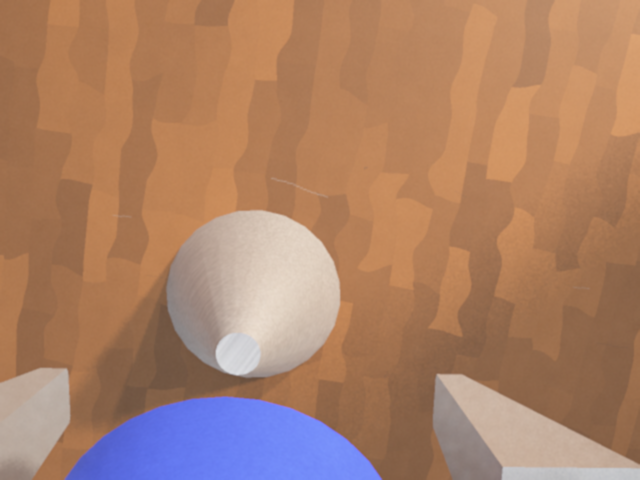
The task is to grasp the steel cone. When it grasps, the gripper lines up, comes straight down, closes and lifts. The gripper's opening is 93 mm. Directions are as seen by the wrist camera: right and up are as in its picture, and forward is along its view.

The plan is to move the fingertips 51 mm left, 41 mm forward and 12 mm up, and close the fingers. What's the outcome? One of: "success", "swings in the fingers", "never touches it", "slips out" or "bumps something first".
bumps something first

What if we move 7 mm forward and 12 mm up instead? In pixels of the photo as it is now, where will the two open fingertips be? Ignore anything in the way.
[79, 340] and [427, 346]

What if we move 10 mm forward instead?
[85, 384] and [427, 389]
